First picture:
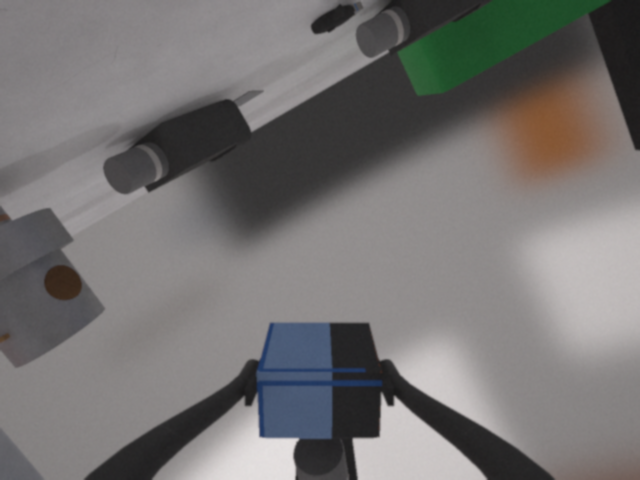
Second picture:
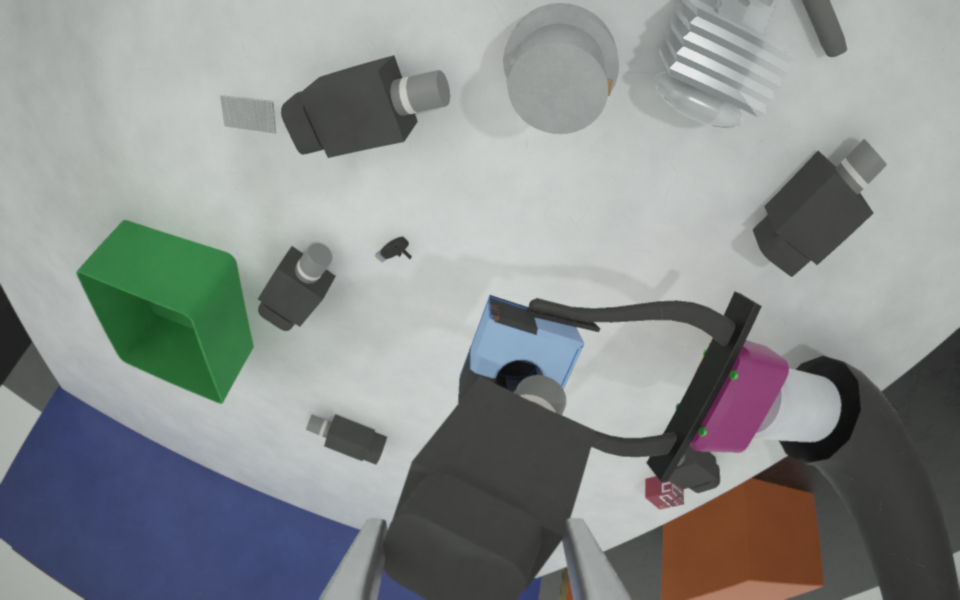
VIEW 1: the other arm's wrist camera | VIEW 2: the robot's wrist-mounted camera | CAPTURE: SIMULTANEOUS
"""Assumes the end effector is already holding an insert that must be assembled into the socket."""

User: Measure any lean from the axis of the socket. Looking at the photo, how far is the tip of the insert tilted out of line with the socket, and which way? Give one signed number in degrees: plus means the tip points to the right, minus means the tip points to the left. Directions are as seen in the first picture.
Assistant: -7°

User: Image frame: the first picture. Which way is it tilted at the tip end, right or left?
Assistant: left

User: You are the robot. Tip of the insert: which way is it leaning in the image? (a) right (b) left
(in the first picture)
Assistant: b

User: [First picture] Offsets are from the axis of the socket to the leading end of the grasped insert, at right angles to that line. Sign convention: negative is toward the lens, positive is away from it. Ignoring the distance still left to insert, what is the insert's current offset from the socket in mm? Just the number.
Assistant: -5.8

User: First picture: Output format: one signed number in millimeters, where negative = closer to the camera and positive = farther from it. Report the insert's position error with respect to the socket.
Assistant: -5.8

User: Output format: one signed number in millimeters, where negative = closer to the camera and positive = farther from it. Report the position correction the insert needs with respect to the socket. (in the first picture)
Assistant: 5.8

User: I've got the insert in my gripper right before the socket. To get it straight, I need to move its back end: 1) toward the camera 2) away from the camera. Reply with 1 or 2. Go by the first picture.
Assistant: 1

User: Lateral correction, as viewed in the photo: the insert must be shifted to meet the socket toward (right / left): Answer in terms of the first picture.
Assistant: Right

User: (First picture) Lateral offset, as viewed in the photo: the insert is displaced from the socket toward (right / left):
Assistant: Left

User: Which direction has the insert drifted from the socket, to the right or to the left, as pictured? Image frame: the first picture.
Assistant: It has drifted to the left.
